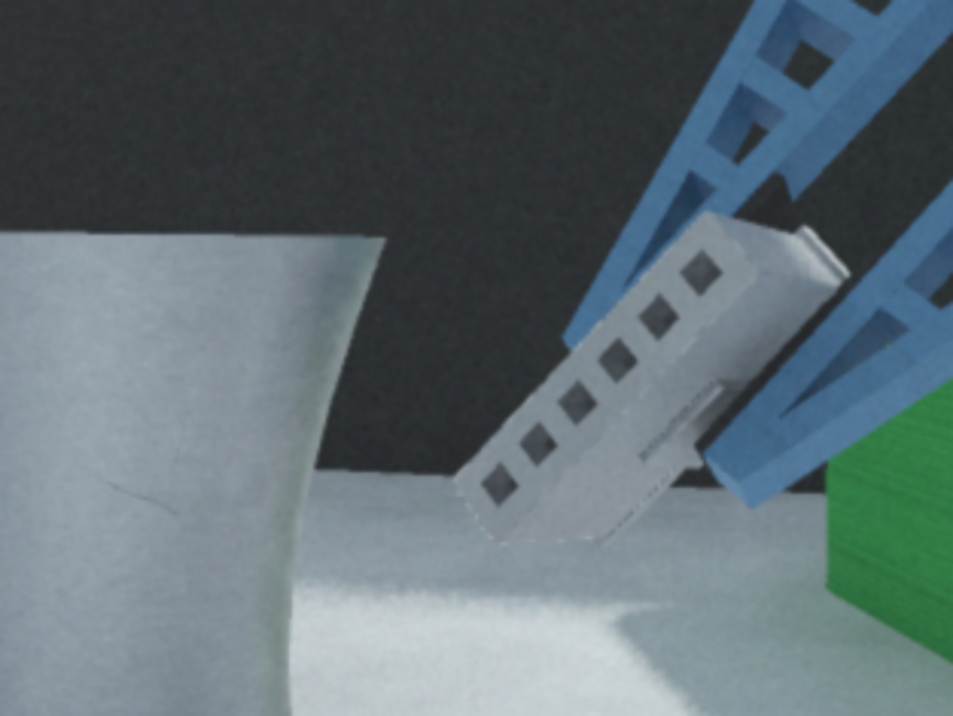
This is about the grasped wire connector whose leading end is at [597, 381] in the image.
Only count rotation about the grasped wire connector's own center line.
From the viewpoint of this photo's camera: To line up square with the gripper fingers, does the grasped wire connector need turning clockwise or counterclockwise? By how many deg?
12° counterclockwise

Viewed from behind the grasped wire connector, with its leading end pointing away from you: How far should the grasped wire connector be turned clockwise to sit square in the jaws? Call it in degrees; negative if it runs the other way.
12

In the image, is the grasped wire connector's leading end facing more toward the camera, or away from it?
Toward

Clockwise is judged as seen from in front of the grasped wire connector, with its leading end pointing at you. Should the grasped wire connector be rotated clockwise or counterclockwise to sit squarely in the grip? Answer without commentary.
Counterclockwise
